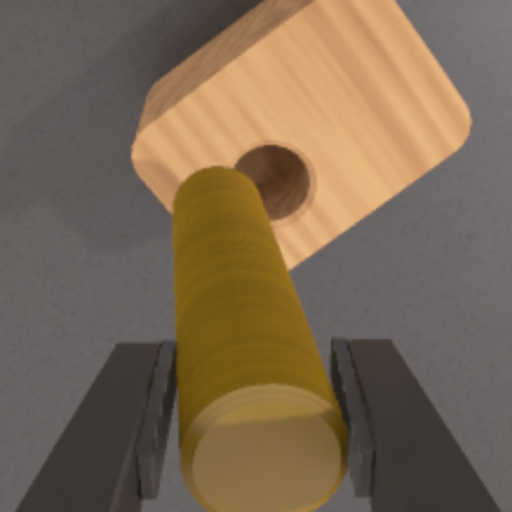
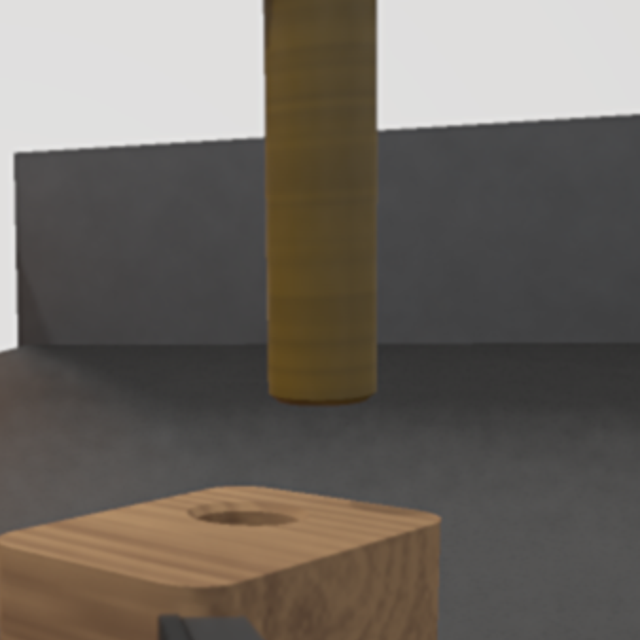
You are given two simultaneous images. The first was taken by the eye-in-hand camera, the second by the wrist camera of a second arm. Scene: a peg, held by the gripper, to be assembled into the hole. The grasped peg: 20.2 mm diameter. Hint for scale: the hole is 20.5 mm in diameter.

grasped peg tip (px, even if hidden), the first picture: (216, 207)
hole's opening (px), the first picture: (270, 185)
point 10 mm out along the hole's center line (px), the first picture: (273, 198)
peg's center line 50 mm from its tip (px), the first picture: (233, 291)
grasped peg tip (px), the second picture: (322, 398)
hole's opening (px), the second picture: (247, 513)
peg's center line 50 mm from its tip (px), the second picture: (320, 134)
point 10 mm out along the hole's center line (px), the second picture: (247, 463)
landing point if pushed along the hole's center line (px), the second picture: (320, 512)
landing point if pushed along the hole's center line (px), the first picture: (215, 177)
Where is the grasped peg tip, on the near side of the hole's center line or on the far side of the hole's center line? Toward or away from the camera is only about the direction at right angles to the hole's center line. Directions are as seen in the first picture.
near side
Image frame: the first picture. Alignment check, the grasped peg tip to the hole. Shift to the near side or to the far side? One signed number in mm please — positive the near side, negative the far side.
-4.3
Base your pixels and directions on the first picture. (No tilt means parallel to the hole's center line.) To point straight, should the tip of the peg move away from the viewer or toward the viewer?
toward
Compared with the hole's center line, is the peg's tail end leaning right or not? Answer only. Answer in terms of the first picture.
yes
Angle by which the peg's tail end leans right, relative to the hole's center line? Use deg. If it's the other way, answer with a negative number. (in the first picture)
3
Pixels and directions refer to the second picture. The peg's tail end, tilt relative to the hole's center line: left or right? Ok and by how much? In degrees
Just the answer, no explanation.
left, 1°
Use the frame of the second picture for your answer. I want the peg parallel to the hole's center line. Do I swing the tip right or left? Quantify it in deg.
left, 1°
